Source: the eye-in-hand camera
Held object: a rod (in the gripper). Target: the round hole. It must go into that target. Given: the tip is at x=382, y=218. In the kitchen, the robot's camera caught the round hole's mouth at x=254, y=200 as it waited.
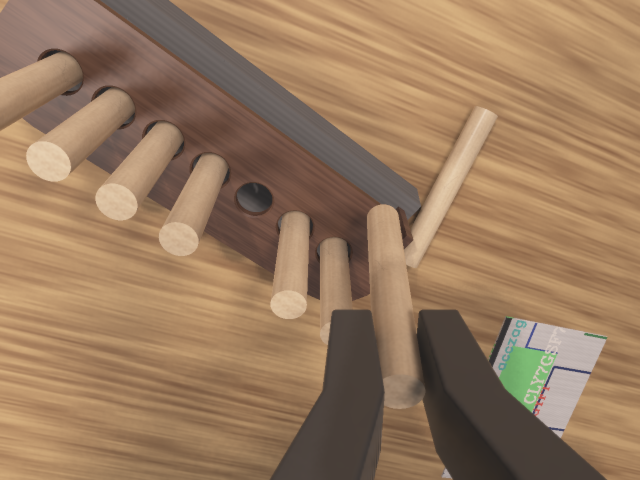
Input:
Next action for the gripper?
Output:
Tilt the rod's back end 3 degrees to the right, pivoting on its tip. Shift the rod 38.5 mm to the left and 0.9 mm further from the camera. Then push it straight in.
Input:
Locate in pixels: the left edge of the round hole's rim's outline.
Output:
x=235, y=200
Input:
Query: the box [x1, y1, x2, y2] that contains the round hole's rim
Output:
[235, 183, 272, 216]
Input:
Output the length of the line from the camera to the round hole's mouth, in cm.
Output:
15.9 cm
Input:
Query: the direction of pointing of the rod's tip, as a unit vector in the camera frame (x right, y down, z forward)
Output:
[0.06, -0.53, 0.84]
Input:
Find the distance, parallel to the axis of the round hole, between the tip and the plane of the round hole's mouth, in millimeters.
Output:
12.3 mm
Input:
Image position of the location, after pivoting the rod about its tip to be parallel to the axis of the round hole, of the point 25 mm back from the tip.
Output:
x=393, y=266
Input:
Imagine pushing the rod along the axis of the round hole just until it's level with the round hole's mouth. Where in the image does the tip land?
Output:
x=378, y=199
